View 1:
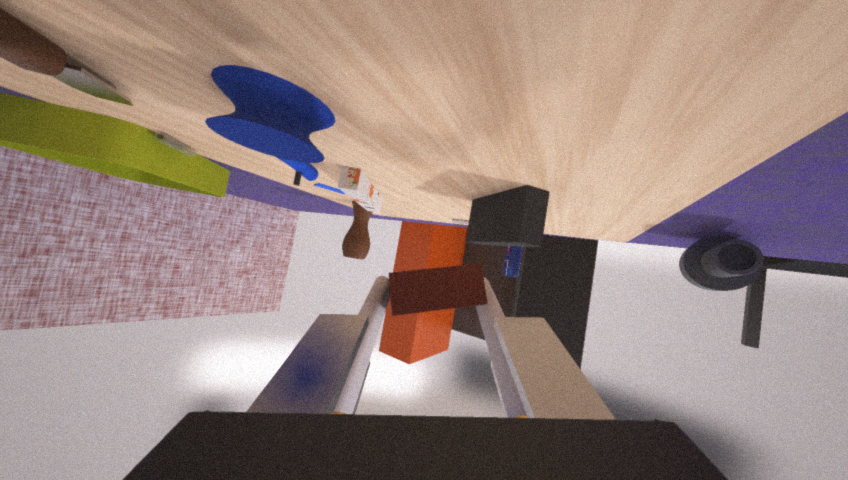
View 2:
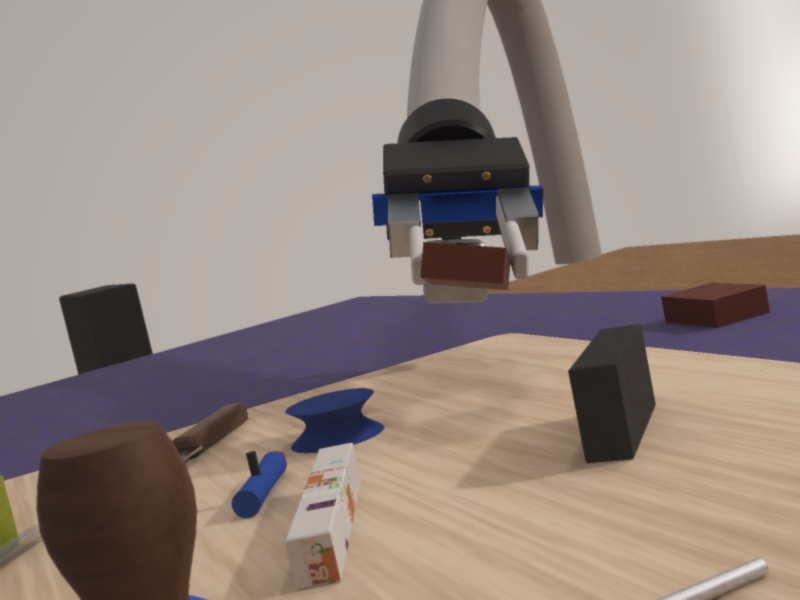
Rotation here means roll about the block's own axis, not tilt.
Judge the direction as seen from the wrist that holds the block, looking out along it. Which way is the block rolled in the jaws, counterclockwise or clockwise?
counterclockwise
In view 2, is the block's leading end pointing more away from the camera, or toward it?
toward
